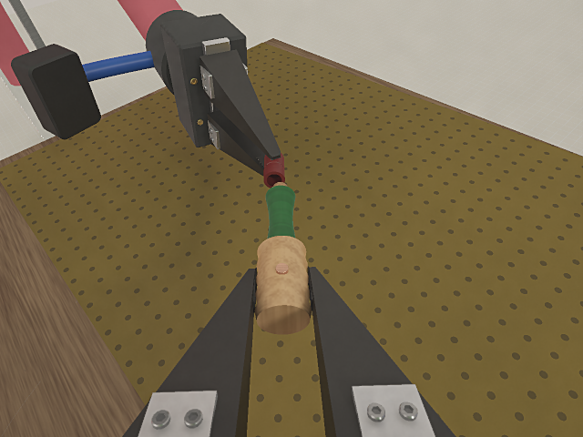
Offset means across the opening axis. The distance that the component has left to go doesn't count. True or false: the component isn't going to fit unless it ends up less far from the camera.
False

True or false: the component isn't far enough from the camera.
True

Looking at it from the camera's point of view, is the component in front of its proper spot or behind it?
front

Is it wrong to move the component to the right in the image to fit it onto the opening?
Yes

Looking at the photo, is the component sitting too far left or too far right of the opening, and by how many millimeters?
Too far right, 3.4 mm
